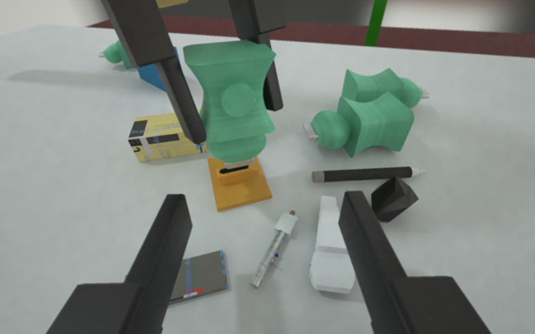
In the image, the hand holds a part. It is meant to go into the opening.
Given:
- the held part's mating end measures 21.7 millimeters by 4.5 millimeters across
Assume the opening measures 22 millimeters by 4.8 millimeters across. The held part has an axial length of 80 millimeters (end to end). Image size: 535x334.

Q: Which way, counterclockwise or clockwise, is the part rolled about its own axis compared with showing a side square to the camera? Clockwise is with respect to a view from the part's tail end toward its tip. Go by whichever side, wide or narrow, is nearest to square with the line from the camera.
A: counterclockwise

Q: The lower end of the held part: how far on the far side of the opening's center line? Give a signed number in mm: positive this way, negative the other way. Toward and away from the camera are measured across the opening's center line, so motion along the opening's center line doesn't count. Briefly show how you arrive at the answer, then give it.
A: Tip at [239, 164], opening at [234, 168]
Gap along the axis ≈ 6.6 mm
Pushed straight in, it lands at [240, 171]
Its miss has a component of 3.4 px toward the camera
Scale that way ≈ 0.88 px/mm
Offset = 3.4 / 0.88 = 3.9 mm
Answer: -3.9

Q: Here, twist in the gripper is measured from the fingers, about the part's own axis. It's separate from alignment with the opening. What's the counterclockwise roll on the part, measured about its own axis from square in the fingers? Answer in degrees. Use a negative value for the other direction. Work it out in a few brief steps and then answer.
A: Across its tip, its midline runs from [226, 167] to [252, 162]
Square in the fingers, that would run from [227, 169] to [251, 160]
So it's rolled about 17° clockwise
Answer: -17

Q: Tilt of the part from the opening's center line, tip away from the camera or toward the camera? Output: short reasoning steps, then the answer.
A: If it were straight, the part would be seen about 48° from end-on
It's seen about 51° from end-on
Its tail end leans 51 - 48 = 3° away from the camera, so its tip points toward the camera
Answer: toward

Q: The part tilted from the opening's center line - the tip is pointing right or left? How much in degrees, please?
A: left, 1°

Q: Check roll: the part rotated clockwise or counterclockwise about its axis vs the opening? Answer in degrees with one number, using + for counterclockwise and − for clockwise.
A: 0

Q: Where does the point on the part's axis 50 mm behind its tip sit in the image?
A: [233, 103]

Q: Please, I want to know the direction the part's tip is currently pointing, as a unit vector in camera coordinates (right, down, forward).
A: [0.01, 0.77, 0.64]

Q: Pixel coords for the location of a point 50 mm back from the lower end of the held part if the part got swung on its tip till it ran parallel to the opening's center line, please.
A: [231, 104]
